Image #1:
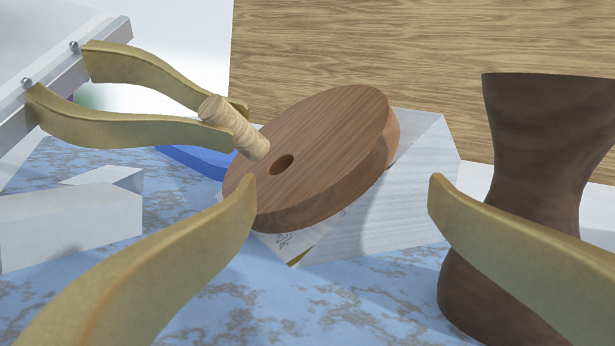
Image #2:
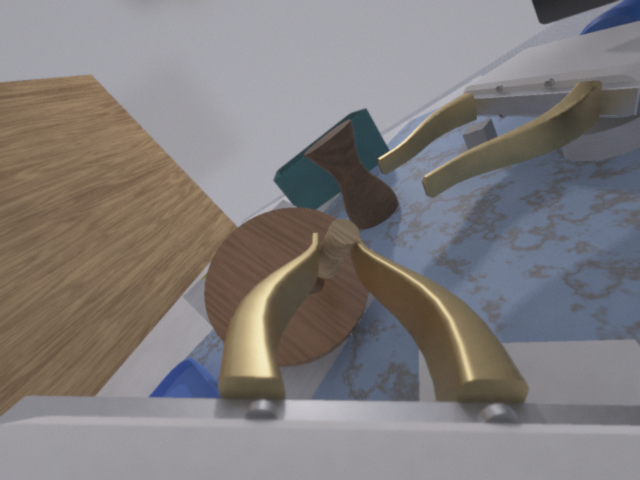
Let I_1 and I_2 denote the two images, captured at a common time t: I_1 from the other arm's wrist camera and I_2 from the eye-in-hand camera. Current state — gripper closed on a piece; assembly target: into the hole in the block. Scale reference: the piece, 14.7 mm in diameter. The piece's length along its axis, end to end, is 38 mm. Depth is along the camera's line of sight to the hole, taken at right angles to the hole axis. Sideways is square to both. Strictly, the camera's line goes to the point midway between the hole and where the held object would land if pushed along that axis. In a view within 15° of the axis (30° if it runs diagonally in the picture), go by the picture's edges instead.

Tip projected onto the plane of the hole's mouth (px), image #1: (277, 174)
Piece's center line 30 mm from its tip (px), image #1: (221, 116)
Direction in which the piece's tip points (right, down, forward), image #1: [0.51, 0.49, 0.71]
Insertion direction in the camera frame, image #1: [0.49, 0.70, 0.52]
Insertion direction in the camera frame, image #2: [0.07, 0.54, 0.84]
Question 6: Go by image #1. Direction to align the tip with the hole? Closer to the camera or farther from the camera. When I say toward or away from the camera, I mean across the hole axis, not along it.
Farther
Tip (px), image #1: (258, 150)
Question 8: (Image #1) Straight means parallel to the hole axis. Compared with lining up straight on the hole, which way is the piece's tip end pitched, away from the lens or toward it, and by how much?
Away from the lens, 14°
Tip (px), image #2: (324, 267)
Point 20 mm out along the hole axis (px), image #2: (308, 269)
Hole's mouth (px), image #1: (280, 164)
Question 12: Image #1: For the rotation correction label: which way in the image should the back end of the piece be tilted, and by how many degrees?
Right, 9°
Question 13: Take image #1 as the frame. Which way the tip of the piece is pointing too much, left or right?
It points too much to the right.
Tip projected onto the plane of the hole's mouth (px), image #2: (325, 279)
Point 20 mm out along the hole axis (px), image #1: (261, 138)
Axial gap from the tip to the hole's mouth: 18.8 mm
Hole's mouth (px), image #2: (311, 281)
